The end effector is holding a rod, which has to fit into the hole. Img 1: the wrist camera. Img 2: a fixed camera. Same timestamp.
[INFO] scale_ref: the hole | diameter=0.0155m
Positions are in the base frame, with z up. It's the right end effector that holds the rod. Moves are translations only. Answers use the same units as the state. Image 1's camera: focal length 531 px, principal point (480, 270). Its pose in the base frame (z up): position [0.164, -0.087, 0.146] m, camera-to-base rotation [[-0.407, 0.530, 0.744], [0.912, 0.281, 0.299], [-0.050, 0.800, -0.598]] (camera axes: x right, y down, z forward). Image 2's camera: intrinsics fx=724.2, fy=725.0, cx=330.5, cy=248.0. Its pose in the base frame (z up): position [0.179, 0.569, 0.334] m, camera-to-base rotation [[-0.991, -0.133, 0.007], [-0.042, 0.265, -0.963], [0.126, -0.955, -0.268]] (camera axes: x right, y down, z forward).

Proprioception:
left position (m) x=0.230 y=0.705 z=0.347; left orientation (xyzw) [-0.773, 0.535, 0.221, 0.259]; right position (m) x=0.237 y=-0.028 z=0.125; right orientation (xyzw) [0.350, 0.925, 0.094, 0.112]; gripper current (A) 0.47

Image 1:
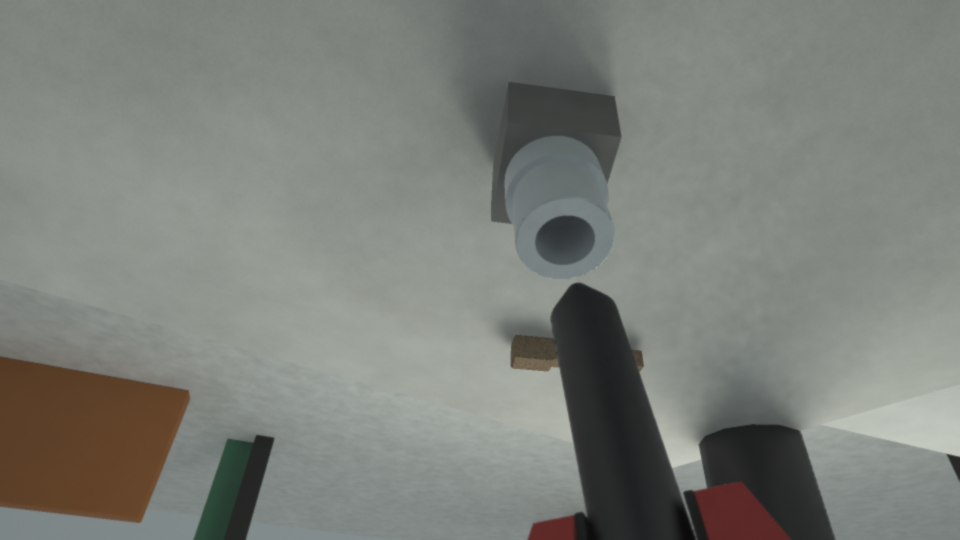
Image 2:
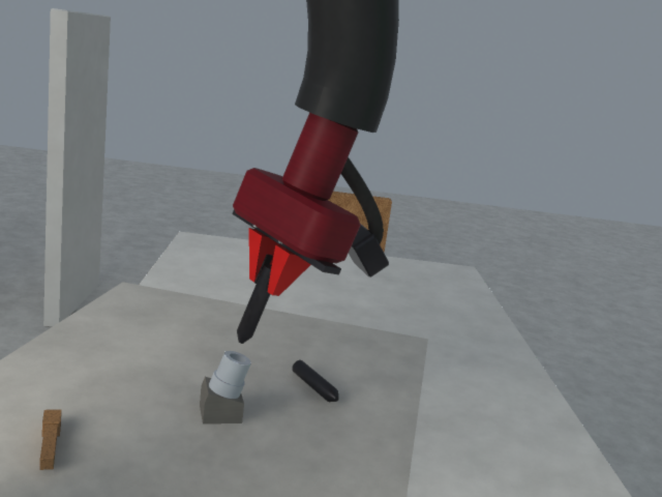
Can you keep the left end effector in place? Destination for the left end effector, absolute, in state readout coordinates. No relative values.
x=0.230 y=0.705 z=0.347
